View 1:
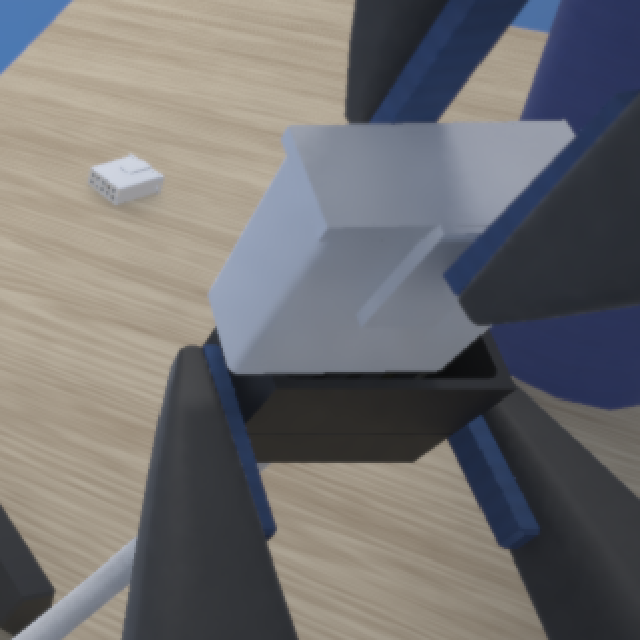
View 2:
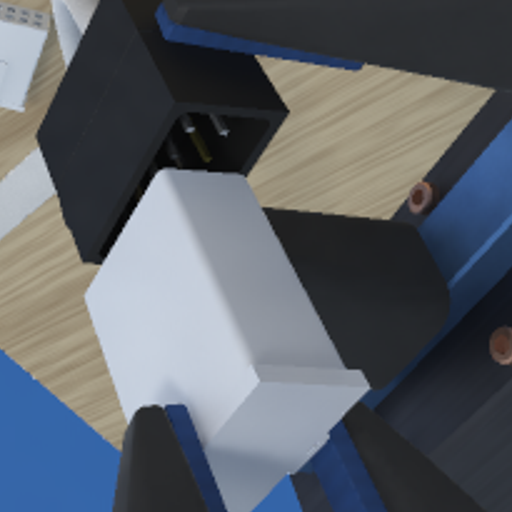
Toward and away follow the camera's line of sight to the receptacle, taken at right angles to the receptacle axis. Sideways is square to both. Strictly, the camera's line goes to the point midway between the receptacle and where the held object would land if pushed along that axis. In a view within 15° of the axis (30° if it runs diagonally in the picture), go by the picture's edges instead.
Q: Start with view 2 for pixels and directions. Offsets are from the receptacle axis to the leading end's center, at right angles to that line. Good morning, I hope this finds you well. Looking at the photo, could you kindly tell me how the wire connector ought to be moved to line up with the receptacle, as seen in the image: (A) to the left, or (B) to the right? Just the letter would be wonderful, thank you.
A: B

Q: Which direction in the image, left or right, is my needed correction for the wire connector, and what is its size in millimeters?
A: Right, 4.3 mm

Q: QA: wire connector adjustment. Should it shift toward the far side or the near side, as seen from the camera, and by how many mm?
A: Near side, 5.3 mm

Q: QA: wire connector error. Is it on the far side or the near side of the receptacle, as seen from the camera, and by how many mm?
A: Far side, 5.3 mm

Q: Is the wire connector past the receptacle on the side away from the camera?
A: Yes

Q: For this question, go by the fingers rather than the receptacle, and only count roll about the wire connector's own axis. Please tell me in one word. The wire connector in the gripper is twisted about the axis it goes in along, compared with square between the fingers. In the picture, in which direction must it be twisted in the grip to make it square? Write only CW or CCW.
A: CCW
